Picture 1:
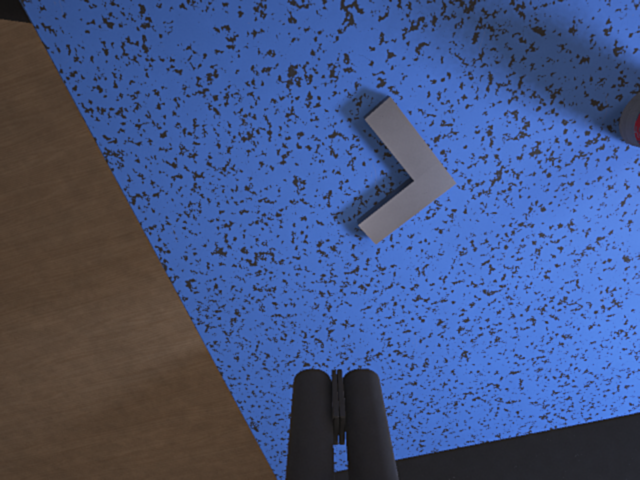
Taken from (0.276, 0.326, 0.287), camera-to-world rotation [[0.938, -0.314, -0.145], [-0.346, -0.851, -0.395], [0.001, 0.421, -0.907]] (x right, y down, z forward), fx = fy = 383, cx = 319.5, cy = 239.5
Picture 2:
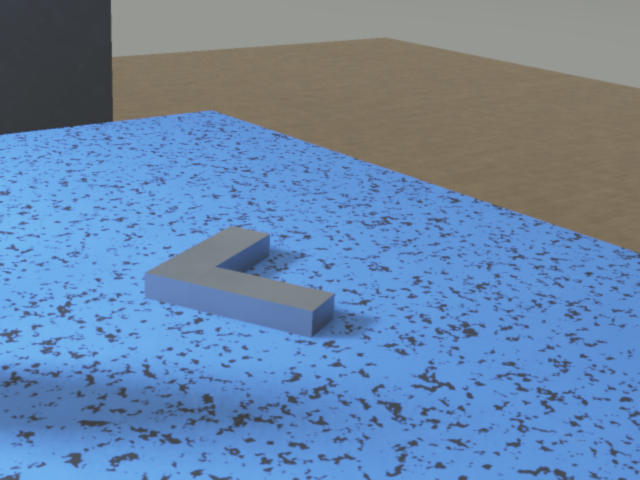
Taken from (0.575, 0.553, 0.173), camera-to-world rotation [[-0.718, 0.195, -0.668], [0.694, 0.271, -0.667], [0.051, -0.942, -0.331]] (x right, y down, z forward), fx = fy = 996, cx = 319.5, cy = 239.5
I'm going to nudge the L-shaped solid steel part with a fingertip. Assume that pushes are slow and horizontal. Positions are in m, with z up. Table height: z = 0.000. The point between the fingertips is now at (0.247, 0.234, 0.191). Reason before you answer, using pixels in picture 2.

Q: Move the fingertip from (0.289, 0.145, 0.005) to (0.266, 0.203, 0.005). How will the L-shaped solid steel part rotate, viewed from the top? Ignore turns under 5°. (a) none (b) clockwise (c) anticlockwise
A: Center of mass: (231, 279)
Path: (153, 222) to (259, 244)
Looking along the push, its line passes 0.049 m left of the center of mass.
Pushing on the left turns it clockwise.
Answer: b
